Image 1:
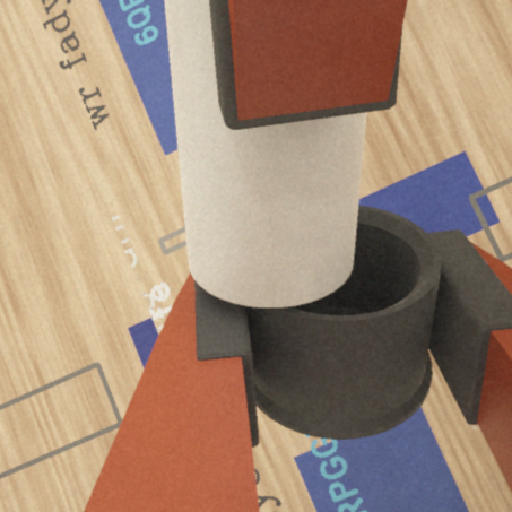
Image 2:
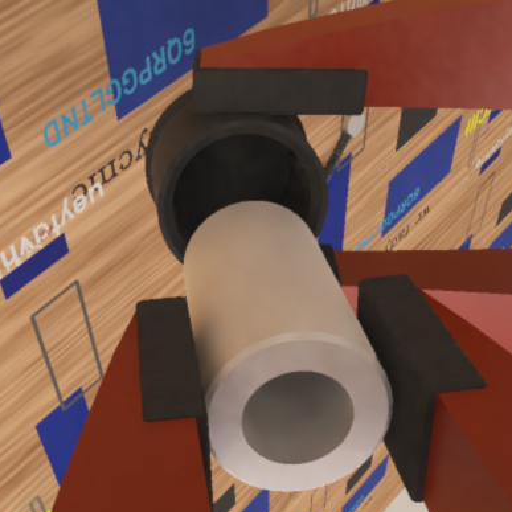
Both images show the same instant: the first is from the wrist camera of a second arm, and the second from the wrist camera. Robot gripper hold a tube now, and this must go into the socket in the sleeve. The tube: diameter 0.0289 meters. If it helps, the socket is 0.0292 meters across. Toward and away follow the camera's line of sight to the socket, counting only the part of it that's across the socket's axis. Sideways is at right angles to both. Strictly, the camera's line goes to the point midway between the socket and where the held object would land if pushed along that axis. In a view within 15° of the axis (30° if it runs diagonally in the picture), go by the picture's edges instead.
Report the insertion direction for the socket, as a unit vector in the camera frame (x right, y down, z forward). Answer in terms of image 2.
[-0.06, -0.55, 0.84]
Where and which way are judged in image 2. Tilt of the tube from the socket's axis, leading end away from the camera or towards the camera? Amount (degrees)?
Away, 3 degrees
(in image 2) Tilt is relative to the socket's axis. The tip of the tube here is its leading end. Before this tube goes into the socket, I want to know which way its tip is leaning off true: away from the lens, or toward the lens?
Away from the lens
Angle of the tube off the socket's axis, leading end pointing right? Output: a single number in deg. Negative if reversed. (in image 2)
1
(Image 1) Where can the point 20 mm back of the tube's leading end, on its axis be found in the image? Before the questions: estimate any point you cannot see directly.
[270, 151]
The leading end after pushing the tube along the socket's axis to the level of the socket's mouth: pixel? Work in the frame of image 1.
[270, 269]
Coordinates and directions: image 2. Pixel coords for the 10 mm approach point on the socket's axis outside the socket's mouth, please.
[250, 225]
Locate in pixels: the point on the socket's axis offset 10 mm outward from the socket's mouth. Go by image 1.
[339, 208]
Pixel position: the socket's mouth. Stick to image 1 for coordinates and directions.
[338, 256]
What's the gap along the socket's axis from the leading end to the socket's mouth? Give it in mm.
2.5 mm
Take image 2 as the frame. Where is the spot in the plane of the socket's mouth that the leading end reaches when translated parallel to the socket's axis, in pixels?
[249, 261]
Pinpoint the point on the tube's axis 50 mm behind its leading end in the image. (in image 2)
[288, 389]
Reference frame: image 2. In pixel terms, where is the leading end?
[250, 266]
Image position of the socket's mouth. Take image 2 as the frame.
[243, 206]
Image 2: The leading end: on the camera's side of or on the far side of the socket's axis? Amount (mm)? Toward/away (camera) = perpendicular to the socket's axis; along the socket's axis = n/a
Far side, 12.3 mm
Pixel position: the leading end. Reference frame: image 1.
[270, 257]
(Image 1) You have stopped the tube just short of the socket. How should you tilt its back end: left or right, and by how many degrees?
Left, 2°
